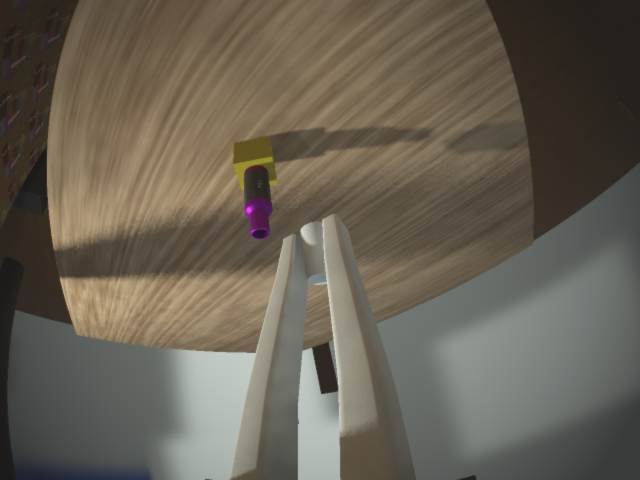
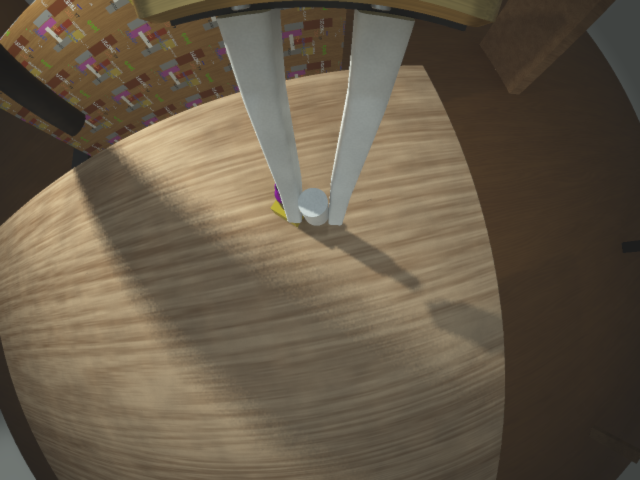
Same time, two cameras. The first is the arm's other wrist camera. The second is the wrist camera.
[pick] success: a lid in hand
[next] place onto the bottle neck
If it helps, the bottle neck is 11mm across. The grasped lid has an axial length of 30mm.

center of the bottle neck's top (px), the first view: (260, 234)
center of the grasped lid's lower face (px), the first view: (314, 229)
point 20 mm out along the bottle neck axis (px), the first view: (263, 265)
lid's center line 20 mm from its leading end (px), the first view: (320, 260)
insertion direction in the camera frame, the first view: [-0.19, -0.85, 0.50]
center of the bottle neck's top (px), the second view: (282, 186)
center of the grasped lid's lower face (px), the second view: (316, 213)
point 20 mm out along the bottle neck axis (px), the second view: (277, 176)
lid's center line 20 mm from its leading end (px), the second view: (314, 206)
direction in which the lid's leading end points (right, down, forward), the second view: [0.08, 0.08, 0.99]
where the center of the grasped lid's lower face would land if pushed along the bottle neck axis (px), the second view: (316, 213)
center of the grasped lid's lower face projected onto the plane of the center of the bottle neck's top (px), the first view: (314, 228)
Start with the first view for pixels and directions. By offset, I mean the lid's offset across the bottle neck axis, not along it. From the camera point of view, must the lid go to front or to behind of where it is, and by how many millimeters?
To front, 3.4 mm
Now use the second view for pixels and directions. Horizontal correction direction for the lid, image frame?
left
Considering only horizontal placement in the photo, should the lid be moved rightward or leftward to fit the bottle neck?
It should be moved leftward.
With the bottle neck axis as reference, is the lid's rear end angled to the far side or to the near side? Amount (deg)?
far side, 1 degree
